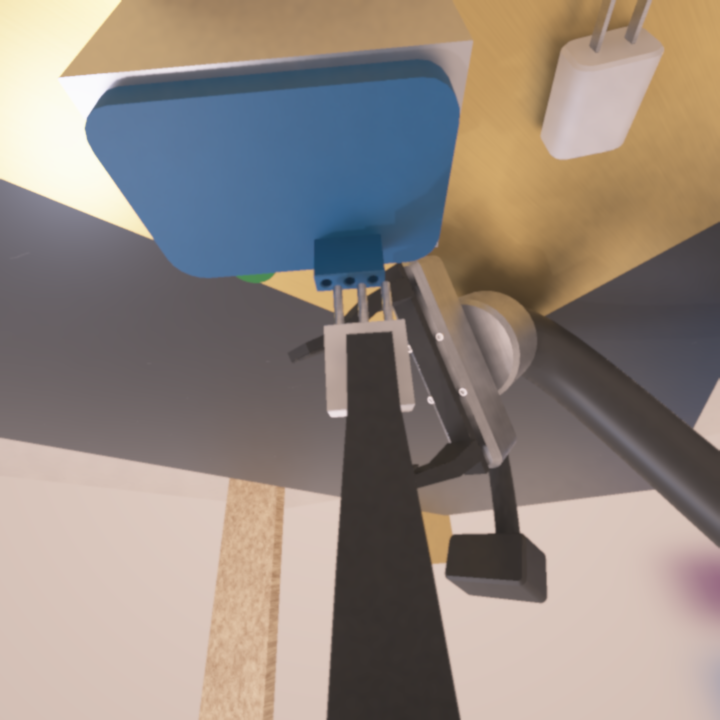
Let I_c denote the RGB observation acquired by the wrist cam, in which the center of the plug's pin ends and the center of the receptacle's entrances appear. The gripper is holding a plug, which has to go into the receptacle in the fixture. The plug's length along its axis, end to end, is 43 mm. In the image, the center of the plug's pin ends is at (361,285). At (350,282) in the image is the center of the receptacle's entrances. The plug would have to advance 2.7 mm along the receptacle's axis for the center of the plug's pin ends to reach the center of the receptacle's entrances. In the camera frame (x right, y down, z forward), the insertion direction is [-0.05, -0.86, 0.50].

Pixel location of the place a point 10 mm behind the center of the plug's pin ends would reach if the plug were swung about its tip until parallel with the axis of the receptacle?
(362,309)
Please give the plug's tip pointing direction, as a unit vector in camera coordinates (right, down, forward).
[-0.07, -0.94, 0.33]
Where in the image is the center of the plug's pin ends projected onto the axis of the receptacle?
(350,288)
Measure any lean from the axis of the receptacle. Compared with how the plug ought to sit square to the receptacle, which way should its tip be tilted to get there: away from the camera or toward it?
Away from the camera
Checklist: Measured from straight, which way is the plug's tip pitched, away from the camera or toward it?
The tip is pitched 11° toward the camera.
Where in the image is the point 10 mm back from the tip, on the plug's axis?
(363,312)
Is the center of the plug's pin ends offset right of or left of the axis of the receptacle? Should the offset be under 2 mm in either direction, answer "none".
Right
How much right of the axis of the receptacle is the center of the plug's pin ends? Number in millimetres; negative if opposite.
3.7
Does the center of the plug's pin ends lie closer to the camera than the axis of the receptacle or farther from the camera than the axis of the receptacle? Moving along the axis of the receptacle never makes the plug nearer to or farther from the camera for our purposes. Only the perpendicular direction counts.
Closer
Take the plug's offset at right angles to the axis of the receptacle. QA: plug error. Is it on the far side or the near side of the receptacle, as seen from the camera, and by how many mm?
Near side, 0.8 mm
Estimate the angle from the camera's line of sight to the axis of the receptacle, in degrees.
47
